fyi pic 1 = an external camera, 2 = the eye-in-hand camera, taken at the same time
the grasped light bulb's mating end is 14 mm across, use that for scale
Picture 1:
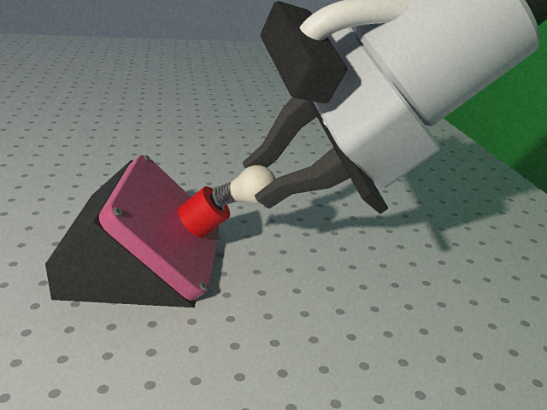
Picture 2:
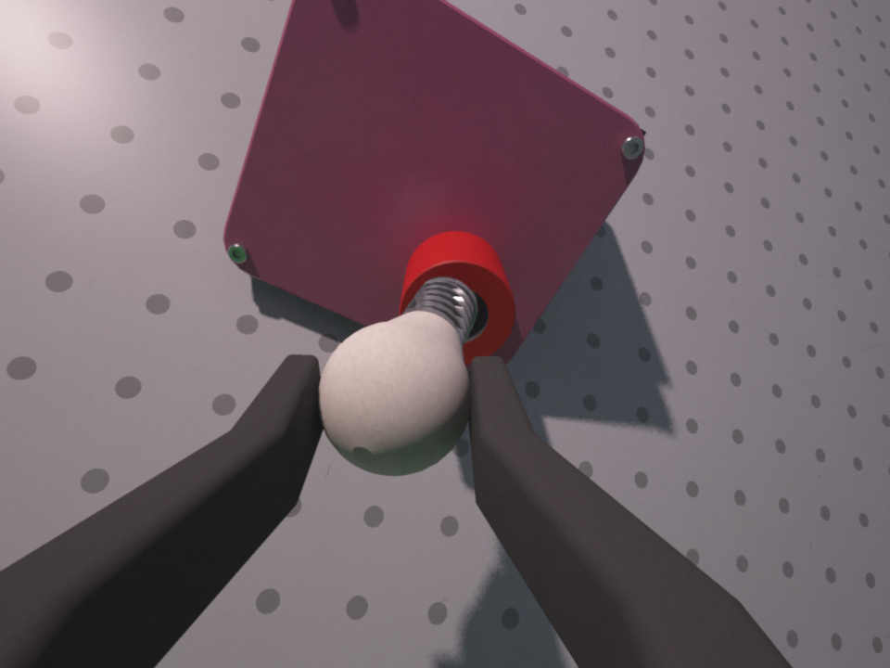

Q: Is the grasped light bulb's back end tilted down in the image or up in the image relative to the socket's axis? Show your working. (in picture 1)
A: Leading end at (217, 196)
30 mm back along its center line: (257, 184)
If it were straight, that would be at (250, 170)
The difference has a component of 15.3 px down in the image
At about 1.54 px/mm, that's 15.3 / 1.54 = 9.9 mm
Its back end leans asin(9.9 / 30) = 19° that way, so its leading end points up in the image
So: Down
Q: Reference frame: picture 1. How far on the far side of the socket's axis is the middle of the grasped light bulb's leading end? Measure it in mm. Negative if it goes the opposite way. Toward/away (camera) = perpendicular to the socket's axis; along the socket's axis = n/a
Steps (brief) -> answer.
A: Picture 1: leading end at (217, 196), socket at (216, 202)
Picture 2: leading end at (448, 303), socket at (457, 316)
Let g be the gap along the axis, d the offset away from picture 1's camera, and s the offset downward in picture 1
s ≈ -2.6 mm
In picture 1 it looks 2.7 mm out along the axis: 0.92 g + 0.39 d = 2.7
In picture 2 it looks -1.7 mm across the axis (right is positive): 0.65 d - 0.76 s = -1.7
Solving: g = 5.3 mm, d = -5.7 mm
So: -5.7
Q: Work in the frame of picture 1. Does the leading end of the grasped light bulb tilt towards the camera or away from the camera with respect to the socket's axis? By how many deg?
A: Away, 6°
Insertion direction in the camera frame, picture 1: [-0.76, 0.57, 0.31]
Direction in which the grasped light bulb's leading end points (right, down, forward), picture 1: [-0.89, 0.25, 0.37]
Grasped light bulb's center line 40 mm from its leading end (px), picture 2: (370, 442)
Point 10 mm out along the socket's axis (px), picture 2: (458, 336)
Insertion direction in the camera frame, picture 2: [-0.01, -0.47, 0.88]
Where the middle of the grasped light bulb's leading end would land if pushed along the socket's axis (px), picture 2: (448, 293)
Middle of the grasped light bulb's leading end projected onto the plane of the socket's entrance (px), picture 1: (211, 201)
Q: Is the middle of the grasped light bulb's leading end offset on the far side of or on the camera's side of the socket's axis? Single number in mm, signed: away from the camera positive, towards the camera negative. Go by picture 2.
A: -5.9
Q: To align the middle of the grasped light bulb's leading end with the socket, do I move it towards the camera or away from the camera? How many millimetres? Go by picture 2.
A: Away, 5.9 mm
